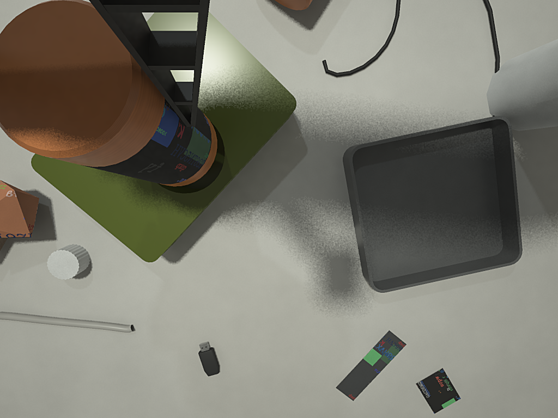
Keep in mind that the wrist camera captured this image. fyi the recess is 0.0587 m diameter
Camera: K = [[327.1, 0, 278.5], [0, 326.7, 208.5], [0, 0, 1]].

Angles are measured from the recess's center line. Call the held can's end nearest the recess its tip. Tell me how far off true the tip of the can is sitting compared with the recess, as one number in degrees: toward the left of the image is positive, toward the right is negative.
-6°
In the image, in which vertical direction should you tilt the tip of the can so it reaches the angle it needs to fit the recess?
Up
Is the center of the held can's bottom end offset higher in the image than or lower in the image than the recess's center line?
Higher
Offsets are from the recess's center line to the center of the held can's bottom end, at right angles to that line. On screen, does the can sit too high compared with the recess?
Yes
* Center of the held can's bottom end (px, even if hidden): [177, 145]
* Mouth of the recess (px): [183, 152]
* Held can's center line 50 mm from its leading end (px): [141, 124]
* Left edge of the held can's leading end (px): [140, 146]
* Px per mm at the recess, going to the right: 1.4
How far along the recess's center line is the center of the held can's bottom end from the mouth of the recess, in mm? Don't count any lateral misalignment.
Hard to tell from nearly end-on: probably 0 to 19 mm. A look from the side would settle it.
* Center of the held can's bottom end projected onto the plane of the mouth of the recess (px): [182, 146]
